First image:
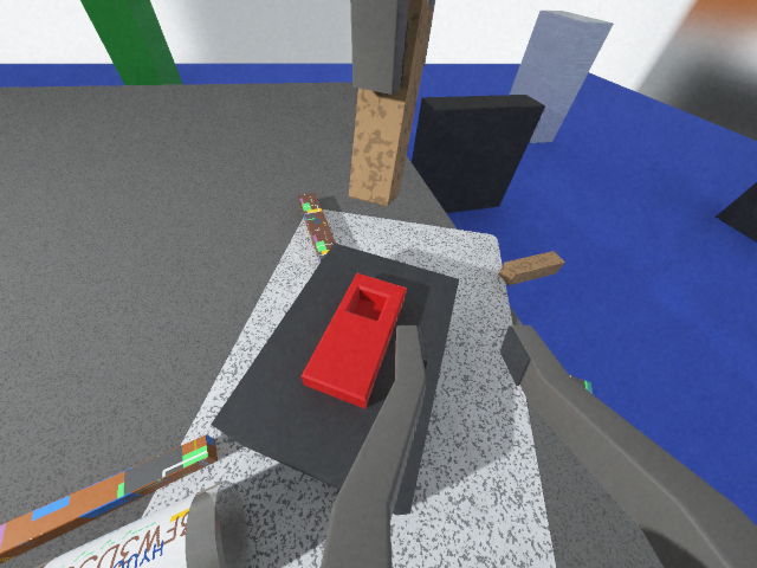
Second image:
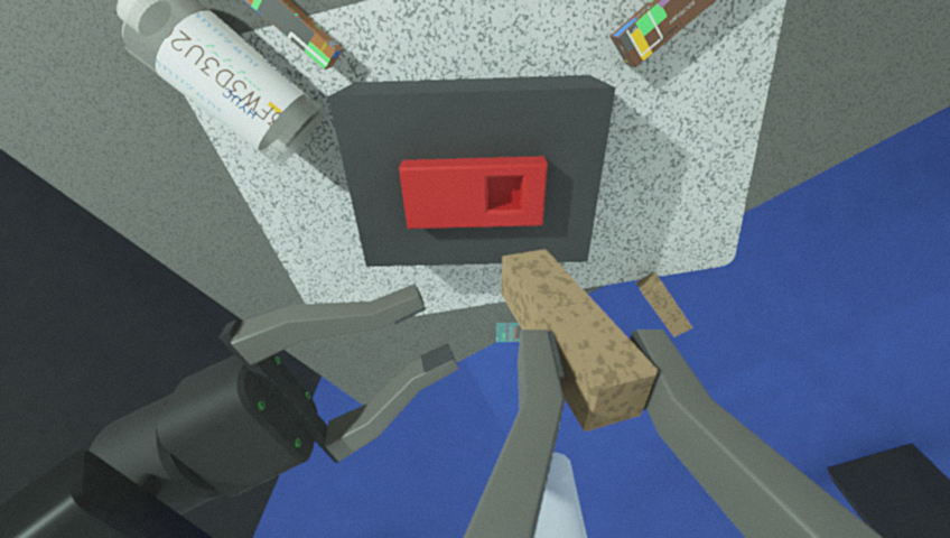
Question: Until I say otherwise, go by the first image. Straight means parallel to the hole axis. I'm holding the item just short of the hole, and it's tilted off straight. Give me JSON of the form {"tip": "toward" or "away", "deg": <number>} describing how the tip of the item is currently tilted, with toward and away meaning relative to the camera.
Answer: {"tip": "toward", "deg": 16}

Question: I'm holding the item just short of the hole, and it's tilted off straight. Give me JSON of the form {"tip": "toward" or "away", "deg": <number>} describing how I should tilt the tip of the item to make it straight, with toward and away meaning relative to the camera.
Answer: {"tip": "away", "deg": 16}

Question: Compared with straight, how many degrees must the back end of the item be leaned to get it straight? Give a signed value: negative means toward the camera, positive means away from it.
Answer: -16°

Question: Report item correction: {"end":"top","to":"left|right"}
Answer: {"end":"top","to":"left"}

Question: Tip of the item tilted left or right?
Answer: Left

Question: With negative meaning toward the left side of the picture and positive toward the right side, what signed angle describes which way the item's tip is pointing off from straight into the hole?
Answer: -5°

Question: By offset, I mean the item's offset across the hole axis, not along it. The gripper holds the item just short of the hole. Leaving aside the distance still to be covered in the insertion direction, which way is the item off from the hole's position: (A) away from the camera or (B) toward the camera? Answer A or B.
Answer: A
